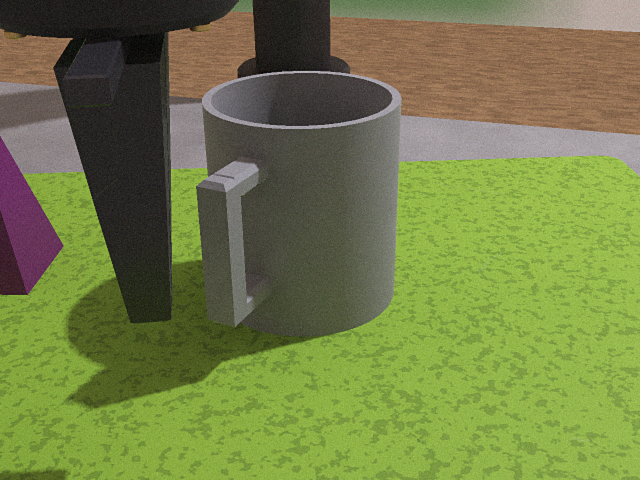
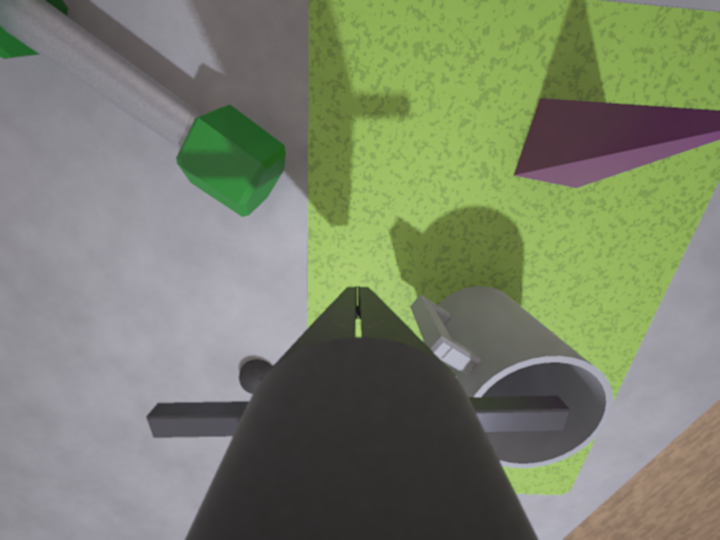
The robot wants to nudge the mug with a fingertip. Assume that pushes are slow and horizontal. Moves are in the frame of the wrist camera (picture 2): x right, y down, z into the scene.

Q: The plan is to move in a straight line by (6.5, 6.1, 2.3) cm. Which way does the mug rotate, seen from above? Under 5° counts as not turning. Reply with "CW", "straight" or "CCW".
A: CCW

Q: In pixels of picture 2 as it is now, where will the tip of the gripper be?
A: (454, 382)
